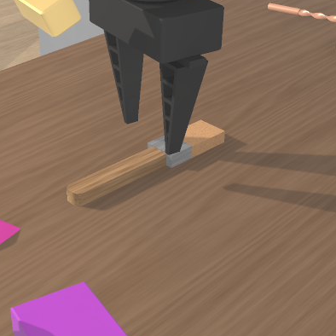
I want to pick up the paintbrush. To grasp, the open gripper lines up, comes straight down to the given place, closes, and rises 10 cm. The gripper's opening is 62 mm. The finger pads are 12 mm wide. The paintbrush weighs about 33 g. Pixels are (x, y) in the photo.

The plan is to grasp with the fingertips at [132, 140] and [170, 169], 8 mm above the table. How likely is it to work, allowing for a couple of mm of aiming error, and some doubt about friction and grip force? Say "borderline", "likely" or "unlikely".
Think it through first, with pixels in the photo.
Way in: clear.
The fingers overlap it by 5 mm from their tips.
Width at the pads: 26 mm
Once gripped, the pads press on it about 10° from head-on.
Weight: about 33 g
Center of mass: [155, 157], 2 mm horizontally from the middle of where it's gripped
The pads can hold that.
Answer: likely
